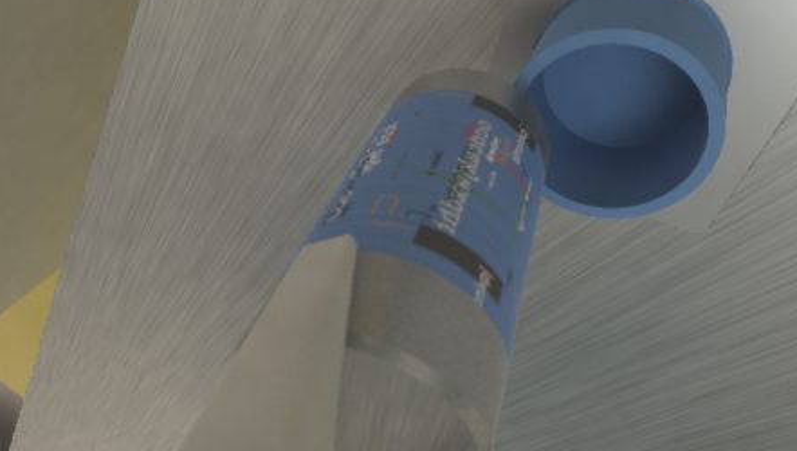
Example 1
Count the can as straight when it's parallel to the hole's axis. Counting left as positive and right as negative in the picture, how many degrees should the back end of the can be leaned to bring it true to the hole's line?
6°
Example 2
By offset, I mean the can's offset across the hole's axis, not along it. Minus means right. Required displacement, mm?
-40.3 mm
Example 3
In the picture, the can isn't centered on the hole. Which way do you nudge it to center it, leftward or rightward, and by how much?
Rightward, 40.3 mm
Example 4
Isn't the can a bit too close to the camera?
No
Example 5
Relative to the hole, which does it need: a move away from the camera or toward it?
toward
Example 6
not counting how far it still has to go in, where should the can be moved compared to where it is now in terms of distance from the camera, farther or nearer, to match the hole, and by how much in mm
nearer, 18.5 mm
